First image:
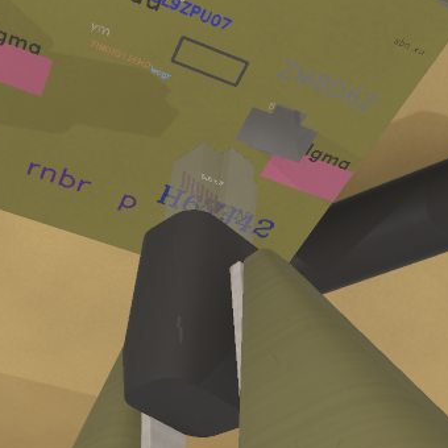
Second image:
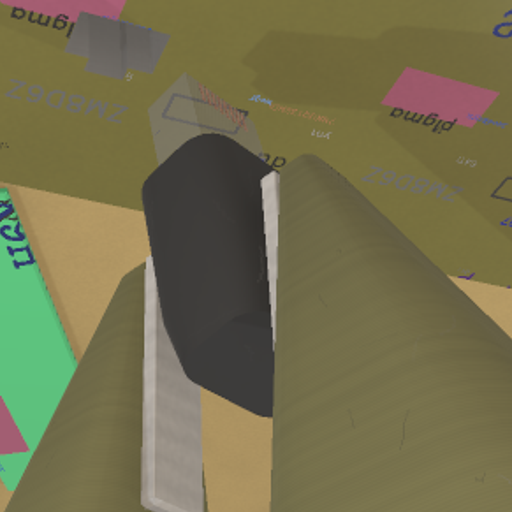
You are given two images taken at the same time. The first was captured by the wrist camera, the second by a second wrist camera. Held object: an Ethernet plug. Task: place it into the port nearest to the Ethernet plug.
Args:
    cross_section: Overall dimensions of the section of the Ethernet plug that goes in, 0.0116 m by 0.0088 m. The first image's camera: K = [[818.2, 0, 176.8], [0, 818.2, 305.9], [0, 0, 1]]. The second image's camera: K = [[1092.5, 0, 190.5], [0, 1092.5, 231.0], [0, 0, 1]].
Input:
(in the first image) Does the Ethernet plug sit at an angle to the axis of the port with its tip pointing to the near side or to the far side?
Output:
near side
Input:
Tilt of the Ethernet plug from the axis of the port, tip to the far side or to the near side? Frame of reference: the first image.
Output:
near side
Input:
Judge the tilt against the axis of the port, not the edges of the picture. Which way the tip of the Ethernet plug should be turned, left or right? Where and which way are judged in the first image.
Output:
It should be turned to the left.
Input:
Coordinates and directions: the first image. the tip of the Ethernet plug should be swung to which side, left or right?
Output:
left
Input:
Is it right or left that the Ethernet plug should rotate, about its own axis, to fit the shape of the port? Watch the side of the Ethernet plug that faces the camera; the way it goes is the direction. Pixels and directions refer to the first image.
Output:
left
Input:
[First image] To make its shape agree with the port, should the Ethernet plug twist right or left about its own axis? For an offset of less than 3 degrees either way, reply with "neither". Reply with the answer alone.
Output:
left
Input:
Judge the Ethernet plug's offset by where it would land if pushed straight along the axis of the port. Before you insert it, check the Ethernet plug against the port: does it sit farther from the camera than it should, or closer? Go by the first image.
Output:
Closer
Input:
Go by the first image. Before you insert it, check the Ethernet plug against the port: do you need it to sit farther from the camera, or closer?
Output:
Farther
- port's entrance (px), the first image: [276, 135]
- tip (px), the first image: [216, 171]
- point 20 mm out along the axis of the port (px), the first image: [281, 217]
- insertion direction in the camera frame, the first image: [0.05, -0.74, 0.67]
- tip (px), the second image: [200, 114]
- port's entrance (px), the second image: [117, 43]
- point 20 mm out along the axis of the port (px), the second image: [122, 158]
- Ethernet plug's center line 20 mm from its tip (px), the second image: [228, 222]
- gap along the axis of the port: 12 mm
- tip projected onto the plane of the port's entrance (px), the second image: [193, 49]
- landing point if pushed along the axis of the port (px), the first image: [217, 126]
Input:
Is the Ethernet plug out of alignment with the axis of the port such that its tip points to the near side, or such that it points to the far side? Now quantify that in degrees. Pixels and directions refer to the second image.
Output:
8 degrees to the far side
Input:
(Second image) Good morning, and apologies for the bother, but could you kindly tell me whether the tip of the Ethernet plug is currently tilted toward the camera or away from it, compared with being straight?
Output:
Away
